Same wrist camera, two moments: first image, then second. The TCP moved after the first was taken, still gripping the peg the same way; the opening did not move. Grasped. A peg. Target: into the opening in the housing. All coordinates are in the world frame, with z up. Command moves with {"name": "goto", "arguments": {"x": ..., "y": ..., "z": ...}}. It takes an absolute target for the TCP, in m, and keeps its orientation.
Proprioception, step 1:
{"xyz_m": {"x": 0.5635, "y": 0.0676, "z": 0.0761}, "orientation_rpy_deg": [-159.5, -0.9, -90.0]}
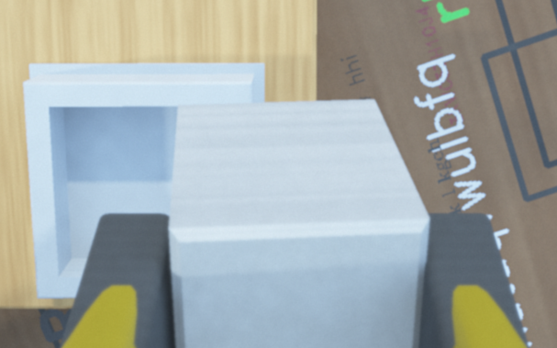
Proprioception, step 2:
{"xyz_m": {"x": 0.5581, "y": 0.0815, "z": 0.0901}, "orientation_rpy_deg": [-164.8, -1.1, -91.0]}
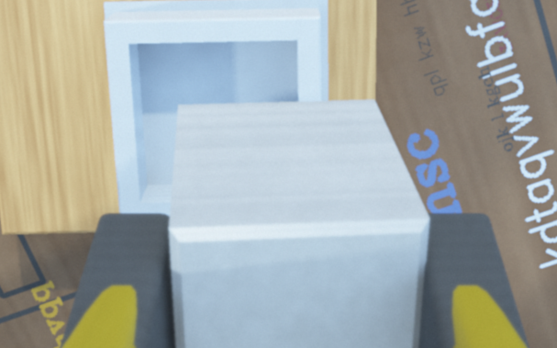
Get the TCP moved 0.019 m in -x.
{"name": "goto", "arguments": {"x": 0.5391, "y": 0.0815, "z": 0.0901}}
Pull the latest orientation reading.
[-164.8, -1.1, -91.0]
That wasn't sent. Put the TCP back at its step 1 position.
{"name": "goto", "arguments": {"x": 0.5635, "y": 0.0676, "z": 0.0761}}
